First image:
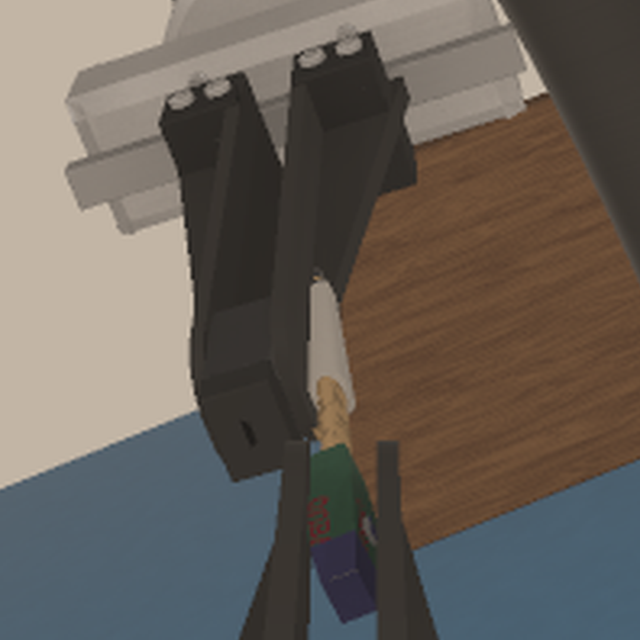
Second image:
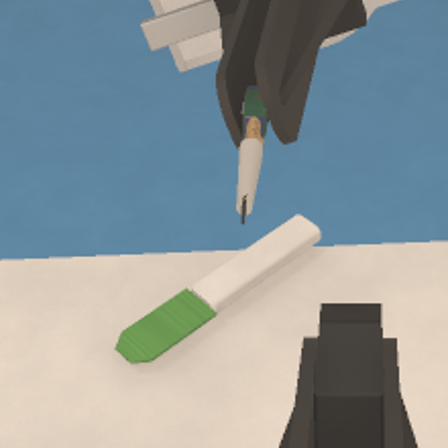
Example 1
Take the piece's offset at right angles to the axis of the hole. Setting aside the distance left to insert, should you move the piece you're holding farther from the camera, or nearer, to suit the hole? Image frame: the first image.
Farther
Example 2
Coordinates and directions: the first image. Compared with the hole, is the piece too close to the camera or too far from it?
Too close
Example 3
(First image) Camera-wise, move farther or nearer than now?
Farther
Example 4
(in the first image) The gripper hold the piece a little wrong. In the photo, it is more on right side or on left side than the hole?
Right side
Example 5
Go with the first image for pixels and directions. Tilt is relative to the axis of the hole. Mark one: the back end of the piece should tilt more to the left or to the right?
left
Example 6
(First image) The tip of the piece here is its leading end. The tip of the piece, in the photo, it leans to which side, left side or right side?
left
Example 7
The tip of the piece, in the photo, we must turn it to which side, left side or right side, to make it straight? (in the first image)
right
